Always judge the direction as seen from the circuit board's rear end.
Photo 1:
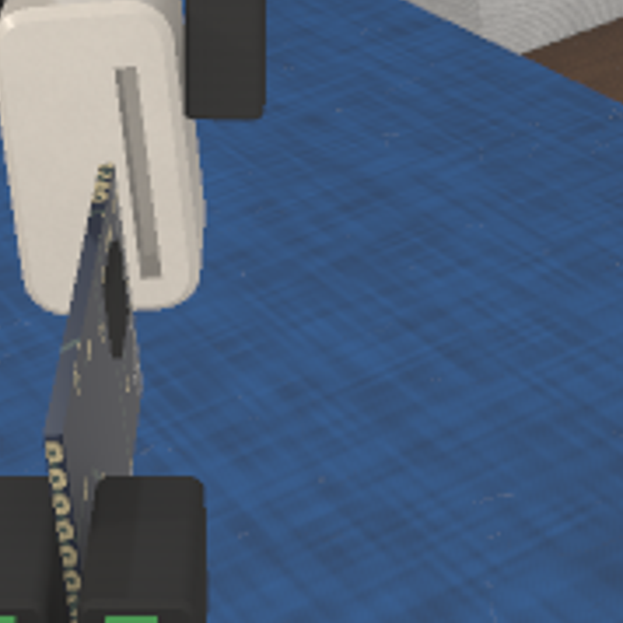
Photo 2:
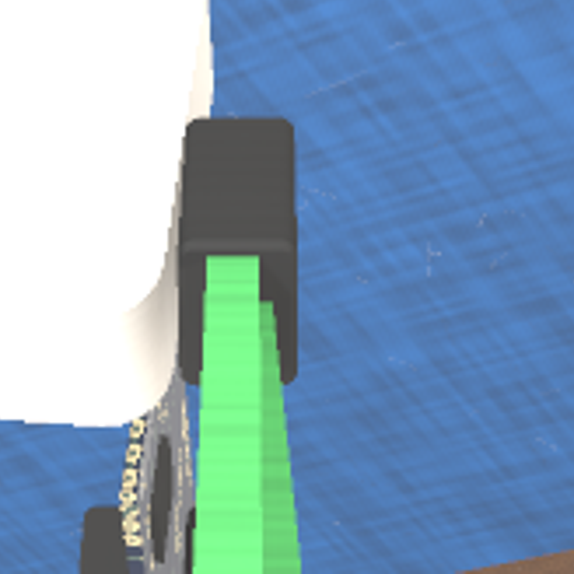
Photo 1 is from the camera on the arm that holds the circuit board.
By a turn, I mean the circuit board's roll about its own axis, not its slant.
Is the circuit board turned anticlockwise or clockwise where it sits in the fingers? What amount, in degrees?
4 degrees anticlockwise
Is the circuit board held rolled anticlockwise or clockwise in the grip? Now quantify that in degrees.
4 degrees anticlockwise
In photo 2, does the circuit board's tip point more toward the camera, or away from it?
toward
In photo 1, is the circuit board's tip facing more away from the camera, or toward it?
away
